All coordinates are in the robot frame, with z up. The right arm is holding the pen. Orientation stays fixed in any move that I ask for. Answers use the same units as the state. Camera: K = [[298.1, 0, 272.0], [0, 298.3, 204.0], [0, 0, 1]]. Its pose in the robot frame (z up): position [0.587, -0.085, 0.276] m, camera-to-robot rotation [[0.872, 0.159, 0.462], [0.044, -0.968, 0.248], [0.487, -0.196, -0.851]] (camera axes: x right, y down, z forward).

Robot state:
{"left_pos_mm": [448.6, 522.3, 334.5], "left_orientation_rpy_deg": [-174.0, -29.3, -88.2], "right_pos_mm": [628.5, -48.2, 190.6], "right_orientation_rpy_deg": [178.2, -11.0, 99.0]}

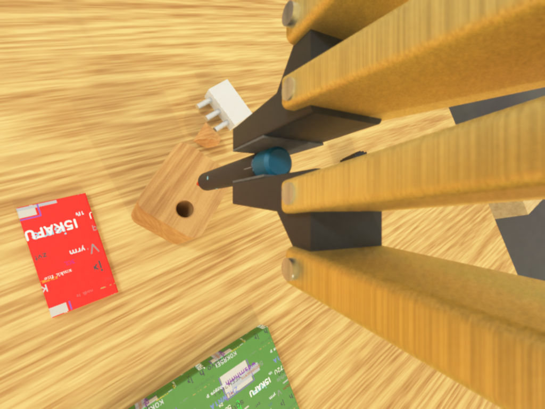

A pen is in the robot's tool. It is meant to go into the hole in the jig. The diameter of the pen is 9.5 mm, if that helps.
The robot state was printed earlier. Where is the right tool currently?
[628.5, -48.2, 190.6]
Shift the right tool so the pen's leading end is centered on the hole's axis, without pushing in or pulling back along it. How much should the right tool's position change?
[-0.5, -10.7, 0.0]
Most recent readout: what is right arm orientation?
[178.2, -11.0, 99.0]
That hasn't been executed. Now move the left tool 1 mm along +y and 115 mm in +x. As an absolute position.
[563.6, 523.3, 334.5]
